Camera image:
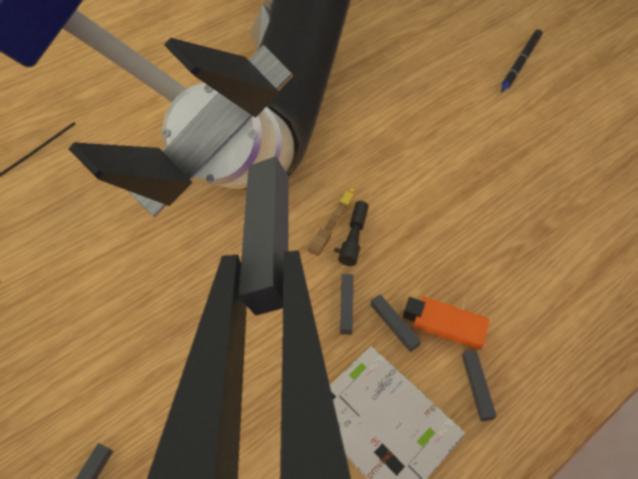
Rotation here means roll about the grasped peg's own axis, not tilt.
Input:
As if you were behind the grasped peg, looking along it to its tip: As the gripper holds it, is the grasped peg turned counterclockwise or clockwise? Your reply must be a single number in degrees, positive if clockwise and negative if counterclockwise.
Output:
-19
